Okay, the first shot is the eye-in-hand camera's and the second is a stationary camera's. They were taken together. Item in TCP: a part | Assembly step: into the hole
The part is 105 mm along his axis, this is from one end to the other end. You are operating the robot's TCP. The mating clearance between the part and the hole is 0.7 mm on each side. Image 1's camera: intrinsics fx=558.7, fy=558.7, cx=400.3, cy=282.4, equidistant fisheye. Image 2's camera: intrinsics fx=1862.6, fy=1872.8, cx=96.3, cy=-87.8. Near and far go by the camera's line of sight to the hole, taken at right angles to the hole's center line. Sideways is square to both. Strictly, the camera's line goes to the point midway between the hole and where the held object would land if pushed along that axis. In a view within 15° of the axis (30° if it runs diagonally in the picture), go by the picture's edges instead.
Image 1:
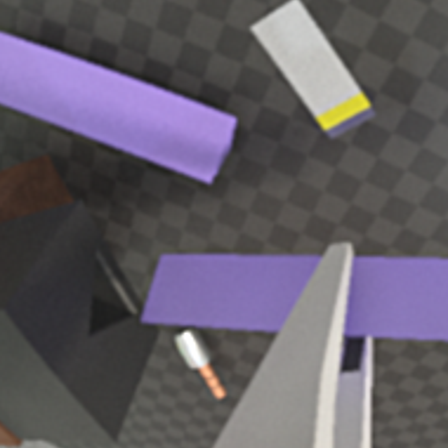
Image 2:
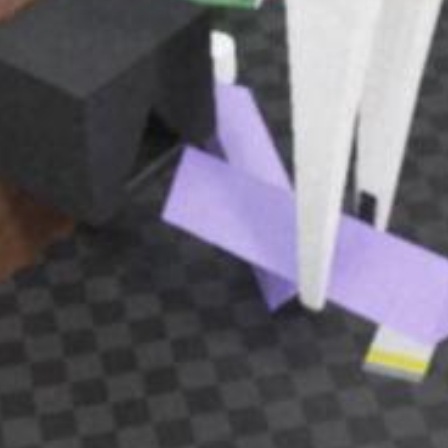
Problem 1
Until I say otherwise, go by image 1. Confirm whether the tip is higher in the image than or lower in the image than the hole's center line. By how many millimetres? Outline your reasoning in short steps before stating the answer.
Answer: Tip at (161, 296), hole at (108, 300)
Gap along the axis ≈ 17.8 mm
Pushed straight in, it lands at (119, 302)
Its miss has a component of 3.7 px down in the image
Scale that way ≈ 3.0 px/mm
Offset = 3.7 / 3.0 = 1.2 mm
Answer: lower, 1.2 mm
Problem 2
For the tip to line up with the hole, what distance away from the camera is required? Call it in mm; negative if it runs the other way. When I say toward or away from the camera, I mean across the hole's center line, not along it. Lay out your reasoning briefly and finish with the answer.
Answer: Image 1: tip at (161, 296), hole at (108, 300)
Image 2: tip at (188, 184), hole at (154, 145)
Let g be the gap along the axis, d the offset away from image 1's camera, and s the offset downward in image 1
s ≈ 1.2 mm
In image 1 it looks 17.8 mm out along the axis: 0.78 g + 0.62 d = 17.8
In image 2 it looks 6.3 mm across the axis (down is positive): 0.99 d + 0.14 s = 6.3
Solving: g = 17.9 mm, d = 6.2 mm
Answer: -6.2
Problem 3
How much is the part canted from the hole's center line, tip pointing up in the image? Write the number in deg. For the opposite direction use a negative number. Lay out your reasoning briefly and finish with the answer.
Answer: Tip at (161, 296)
50 mm back along its center line: (303, 303)
If it were straight, that would be at (304, 277)
The difference has a component of 25.1 px down in the image
At about 3.42 px/mm, that's 25.1 / 3.42 = 7.3 mm
Its tail end leans asin(7.3 / 50) = 8° that way, so its tip points up in the image
Answer: 8
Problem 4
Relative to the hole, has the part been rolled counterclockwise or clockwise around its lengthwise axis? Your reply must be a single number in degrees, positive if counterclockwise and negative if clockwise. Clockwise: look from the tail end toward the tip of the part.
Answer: -9
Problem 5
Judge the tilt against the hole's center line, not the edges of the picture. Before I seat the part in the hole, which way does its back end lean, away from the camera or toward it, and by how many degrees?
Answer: Toward the camera, by 3 degrees.
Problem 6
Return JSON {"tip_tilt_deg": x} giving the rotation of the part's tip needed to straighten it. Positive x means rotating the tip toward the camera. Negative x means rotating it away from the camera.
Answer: {"tip_tilt_deg": 3}
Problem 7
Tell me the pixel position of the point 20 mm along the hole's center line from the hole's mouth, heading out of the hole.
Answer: (156, 293)
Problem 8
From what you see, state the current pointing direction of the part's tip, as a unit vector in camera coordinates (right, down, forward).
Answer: [-0.98, -0.03, 0.18]
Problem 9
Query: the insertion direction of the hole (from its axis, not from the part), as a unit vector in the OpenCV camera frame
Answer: [-0.98, 0.12, 0.15]
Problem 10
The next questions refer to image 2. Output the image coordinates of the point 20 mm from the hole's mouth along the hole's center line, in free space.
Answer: (203, 169)
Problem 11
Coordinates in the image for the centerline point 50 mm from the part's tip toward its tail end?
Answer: (306, 239)
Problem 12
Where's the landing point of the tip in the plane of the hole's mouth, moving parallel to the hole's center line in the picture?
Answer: (145, 163)
